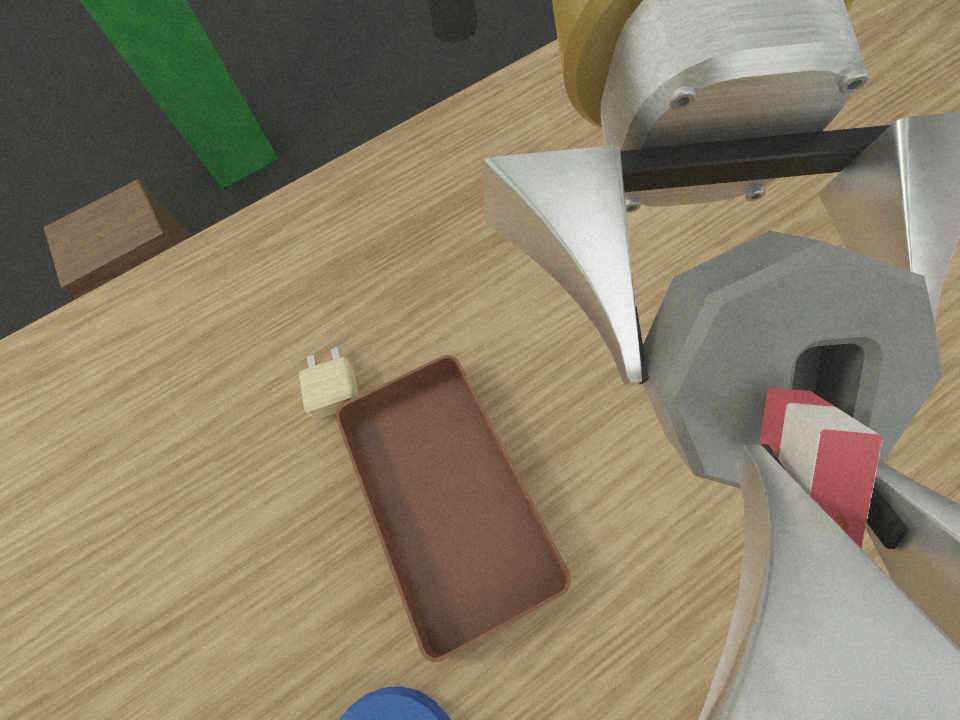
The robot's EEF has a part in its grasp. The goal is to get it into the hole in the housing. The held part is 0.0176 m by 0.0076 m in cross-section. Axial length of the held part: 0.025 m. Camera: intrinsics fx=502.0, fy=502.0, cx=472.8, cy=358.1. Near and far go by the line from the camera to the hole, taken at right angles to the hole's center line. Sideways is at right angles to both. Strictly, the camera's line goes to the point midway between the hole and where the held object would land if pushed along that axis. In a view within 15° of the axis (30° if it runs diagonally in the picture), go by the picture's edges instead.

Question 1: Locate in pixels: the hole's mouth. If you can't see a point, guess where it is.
[830, 403]

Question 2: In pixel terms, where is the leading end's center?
[783, 434]

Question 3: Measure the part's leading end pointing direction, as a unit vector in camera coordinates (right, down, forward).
[0.26, -0.18, 0.95]

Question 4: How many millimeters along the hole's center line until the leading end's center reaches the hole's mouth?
4.5 mm

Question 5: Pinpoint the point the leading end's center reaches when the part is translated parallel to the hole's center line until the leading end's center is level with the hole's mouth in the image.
[770, 423]

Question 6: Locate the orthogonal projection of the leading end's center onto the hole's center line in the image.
[846, 414]

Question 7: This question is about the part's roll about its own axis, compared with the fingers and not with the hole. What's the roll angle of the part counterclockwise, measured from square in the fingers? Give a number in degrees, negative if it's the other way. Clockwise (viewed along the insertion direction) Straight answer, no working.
-1.0

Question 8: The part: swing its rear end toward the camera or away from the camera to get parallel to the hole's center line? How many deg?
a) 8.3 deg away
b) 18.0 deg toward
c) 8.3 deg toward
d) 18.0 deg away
d

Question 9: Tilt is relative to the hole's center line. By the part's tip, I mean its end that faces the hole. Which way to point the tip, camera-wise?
Toward the camera.

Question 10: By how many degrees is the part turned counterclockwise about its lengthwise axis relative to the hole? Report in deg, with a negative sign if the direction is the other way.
-5.5

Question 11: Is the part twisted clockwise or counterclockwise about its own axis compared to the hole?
Clockwise

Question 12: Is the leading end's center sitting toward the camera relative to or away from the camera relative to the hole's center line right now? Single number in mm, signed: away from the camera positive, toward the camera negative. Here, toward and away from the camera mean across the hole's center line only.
-6.5
